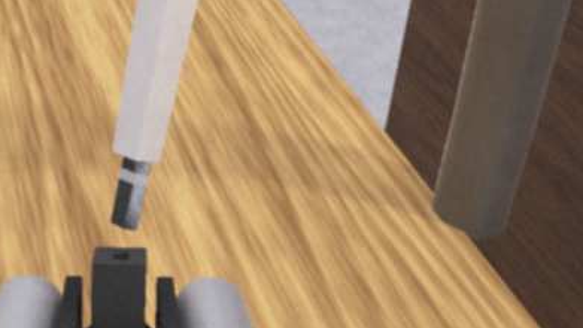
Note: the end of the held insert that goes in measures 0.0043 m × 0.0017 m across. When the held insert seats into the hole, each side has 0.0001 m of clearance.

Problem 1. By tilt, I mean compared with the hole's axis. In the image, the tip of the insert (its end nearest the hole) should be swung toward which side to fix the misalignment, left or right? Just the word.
right
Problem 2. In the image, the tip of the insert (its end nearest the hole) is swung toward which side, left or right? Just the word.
left
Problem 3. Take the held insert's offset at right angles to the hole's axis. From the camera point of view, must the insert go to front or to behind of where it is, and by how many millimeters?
To front, 3.0 mm
